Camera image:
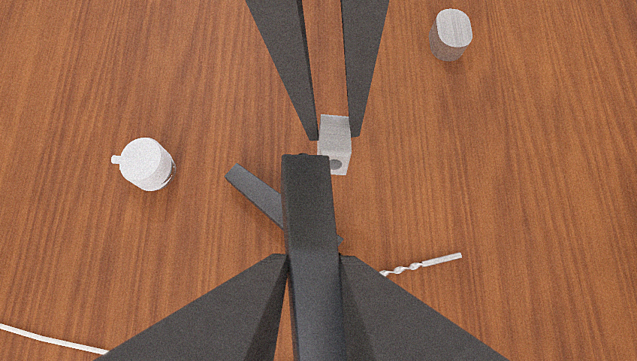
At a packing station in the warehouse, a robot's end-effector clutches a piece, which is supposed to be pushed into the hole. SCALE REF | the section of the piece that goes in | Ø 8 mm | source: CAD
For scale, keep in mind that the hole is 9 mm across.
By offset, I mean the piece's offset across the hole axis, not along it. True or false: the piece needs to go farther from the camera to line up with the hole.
True

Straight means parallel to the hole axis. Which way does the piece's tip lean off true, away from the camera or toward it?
Away

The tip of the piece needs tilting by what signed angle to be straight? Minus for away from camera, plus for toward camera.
+10°

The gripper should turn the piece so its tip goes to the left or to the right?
So the tip goes to the right.

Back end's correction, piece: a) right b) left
b

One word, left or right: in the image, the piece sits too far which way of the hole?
left
